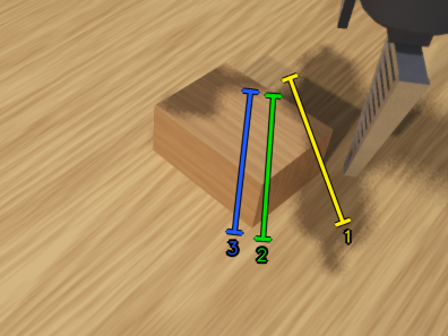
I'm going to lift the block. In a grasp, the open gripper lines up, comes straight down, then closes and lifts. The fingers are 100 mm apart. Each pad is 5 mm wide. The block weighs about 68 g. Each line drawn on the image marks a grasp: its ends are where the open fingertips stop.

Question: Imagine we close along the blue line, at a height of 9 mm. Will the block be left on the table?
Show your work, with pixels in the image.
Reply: Open fingertips: [234, 232] and [250, 91]
Way in: clear.
The fingers overlap it by 23 mm from their tips.
Width at the pads: 67 mm
Once gripped, the pads press on it about 30° from head-on.
Weight: about 68 g
Center of mass: [238, 140], 5 mm horizontally from the middle of where it's gripped
The pads can hold that.
Answer: No.
